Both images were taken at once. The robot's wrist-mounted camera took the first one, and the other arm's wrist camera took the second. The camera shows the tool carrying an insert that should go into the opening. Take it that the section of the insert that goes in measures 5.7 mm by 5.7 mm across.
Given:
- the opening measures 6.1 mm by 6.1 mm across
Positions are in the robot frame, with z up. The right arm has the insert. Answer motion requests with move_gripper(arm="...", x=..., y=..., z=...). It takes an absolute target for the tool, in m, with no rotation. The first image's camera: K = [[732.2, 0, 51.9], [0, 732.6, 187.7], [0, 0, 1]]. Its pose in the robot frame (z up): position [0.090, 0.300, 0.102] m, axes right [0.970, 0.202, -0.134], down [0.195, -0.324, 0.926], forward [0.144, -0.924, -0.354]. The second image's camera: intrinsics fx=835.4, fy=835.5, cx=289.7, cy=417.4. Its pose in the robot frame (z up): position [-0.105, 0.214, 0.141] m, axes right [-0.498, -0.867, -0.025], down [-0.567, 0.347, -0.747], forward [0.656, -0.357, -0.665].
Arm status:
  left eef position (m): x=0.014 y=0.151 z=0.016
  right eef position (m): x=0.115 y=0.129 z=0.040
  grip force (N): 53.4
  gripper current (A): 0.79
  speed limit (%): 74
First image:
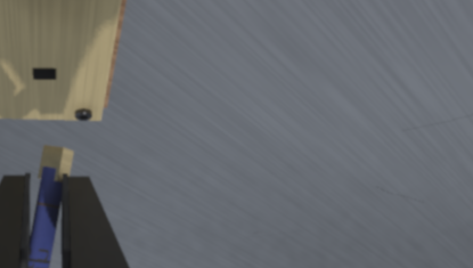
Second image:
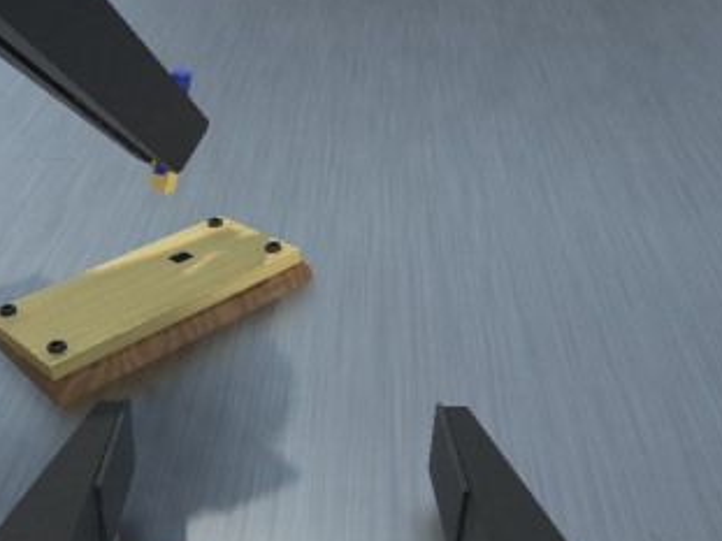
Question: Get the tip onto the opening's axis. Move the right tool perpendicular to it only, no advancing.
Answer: move_gripper(arm="right", x=0.111, y=0.128, z=0.040)
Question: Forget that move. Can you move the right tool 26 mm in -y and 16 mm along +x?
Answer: move_gripper(arm="right", x=0.131, y=0.103, z=0.040)
